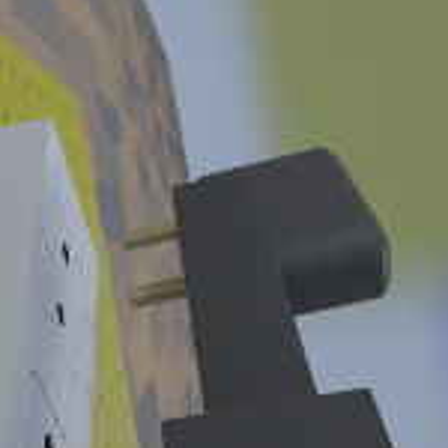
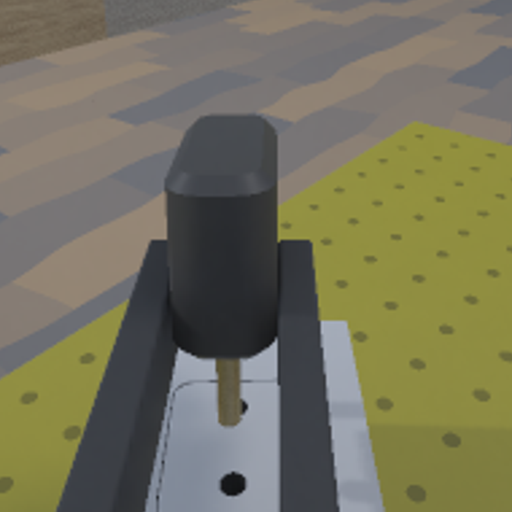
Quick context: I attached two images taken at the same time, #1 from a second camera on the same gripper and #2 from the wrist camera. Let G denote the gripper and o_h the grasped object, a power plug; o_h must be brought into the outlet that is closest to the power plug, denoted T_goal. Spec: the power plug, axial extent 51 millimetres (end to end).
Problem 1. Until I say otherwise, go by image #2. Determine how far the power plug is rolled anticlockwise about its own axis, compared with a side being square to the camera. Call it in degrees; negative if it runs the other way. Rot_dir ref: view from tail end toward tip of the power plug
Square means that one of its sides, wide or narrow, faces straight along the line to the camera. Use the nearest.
-5

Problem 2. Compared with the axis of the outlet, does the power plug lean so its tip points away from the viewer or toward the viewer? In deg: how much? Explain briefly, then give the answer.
If it were straight, the power plug would be seen about 47° from end-on
It's seen about 52° from end-on
Its tail end leans 52 - 47 = 5° away from the viewer, so its tip points toward the viewer
Answer: Toward, 5 deg

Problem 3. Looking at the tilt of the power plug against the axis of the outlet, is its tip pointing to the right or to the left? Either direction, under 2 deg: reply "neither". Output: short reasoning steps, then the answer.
Tip at (233, 386)
50 mm back along its center line: (226, 145)
If it were straight, that would be at (226, 154)
The difference has a component of 0.3 px to the left
At about 5.77 px/mm, that's 0.3 / 5.77 = 0.1 mm
Its tail end leans asin(0.1 / 50) = 0° that way
Answer: neither

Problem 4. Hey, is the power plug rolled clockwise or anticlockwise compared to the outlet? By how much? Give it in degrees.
Clockwise, 2 deg

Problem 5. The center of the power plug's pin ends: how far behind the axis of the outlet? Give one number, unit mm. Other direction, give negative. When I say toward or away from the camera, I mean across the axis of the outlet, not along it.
0.9
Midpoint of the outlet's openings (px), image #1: (63, 282)
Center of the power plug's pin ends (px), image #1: (124, 269)
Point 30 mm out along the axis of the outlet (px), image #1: (200, 260)
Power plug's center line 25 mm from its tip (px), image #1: (238, 243)
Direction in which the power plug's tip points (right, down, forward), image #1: [-0.97, 0.24, 0.09]
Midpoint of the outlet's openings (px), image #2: (234, 443)
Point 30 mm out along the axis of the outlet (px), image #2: (231, 321)
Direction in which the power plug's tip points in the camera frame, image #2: [0.01, 0.96, 0.27]
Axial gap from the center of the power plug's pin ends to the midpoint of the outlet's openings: 13.7 mm
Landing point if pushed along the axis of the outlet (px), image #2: (234, 439)
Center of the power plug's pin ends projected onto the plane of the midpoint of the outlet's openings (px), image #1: (63, 279)

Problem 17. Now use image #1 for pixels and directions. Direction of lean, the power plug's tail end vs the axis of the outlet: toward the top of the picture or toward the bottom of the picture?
Up

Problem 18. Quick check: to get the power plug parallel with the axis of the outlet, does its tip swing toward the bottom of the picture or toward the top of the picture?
Up

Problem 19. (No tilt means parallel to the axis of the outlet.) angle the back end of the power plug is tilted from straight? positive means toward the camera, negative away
-4°

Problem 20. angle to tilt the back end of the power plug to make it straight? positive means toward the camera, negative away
+4°
